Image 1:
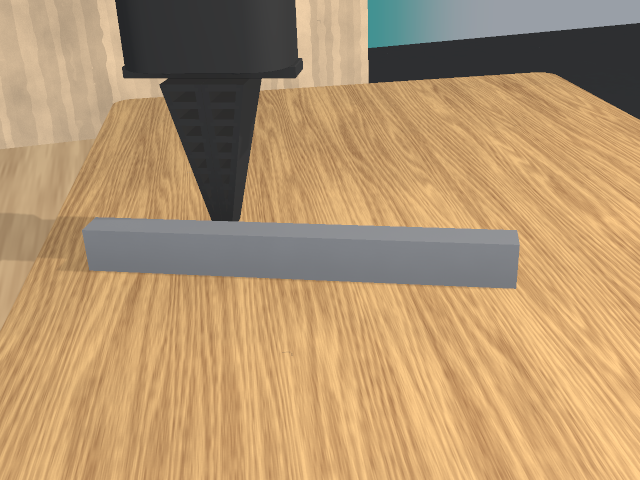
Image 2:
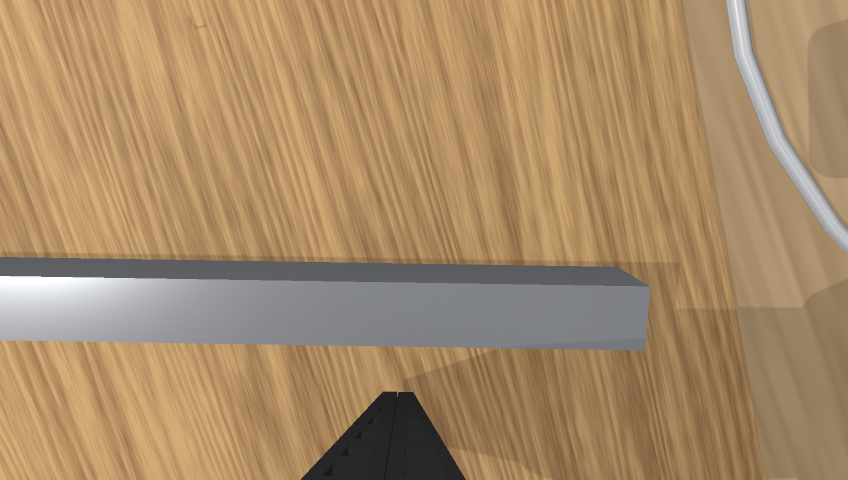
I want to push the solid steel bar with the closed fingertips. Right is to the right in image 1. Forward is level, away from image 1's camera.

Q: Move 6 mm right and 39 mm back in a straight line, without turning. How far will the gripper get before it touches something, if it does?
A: About 18 mm
